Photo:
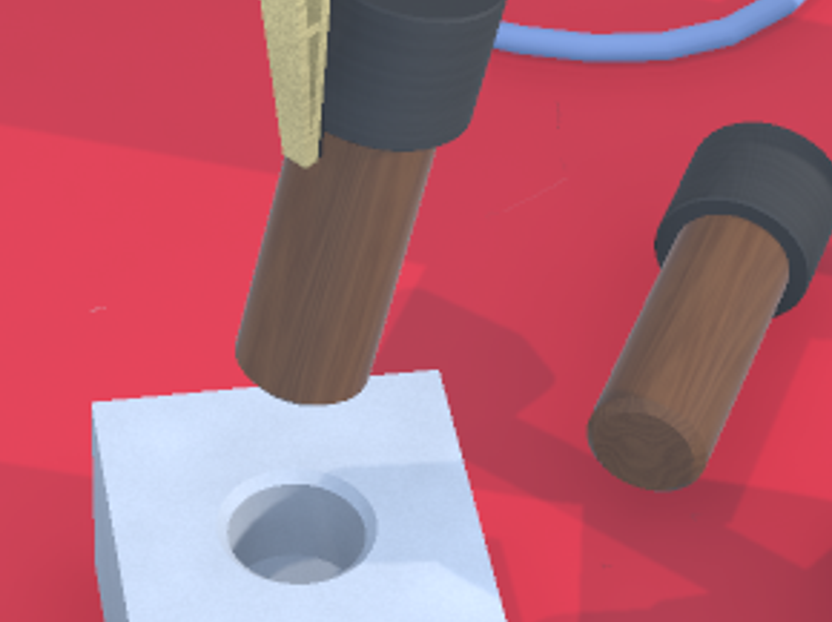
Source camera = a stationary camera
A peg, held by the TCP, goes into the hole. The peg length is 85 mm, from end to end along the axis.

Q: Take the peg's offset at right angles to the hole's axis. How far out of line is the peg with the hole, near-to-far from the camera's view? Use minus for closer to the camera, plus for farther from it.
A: +4.9 mm
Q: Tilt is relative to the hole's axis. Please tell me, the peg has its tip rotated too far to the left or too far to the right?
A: Too far to the left.
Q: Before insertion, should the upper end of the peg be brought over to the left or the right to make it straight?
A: left
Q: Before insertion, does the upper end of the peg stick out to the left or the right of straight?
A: right
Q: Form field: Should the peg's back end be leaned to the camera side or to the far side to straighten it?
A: The back end should be leaned 6° to the camera side.
